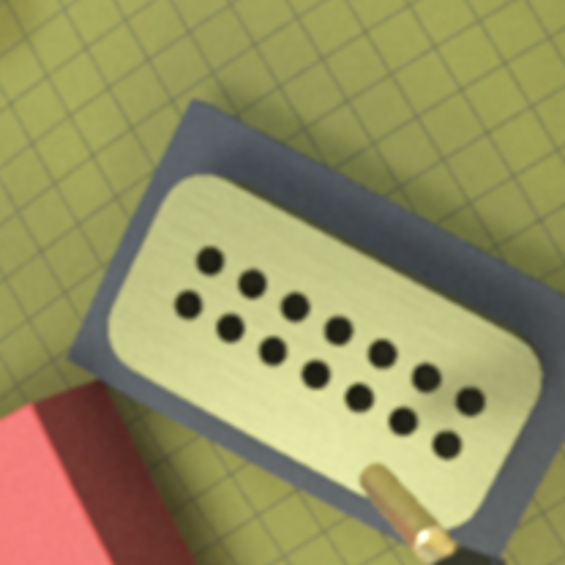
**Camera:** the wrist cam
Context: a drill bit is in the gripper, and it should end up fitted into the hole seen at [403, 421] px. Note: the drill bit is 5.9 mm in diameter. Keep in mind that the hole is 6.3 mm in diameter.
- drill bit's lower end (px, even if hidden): [374, 477]
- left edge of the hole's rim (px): [387, 421]
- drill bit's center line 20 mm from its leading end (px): [411, 519]
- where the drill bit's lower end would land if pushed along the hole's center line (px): [393, 447]
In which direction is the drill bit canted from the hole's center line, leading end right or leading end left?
left
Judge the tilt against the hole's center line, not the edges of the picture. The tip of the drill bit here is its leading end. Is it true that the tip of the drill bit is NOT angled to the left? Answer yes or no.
no
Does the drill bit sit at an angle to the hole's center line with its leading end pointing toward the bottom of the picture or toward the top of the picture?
up
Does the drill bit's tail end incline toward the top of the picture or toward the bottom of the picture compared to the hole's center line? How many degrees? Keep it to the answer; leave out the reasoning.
9 degrees down
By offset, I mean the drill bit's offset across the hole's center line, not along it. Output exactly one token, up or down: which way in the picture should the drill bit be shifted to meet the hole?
up
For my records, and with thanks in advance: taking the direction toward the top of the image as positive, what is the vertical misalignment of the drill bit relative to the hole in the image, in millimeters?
-5.1 mm
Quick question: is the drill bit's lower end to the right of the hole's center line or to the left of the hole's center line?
left
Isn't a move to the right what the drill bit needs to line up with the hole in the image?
Yes
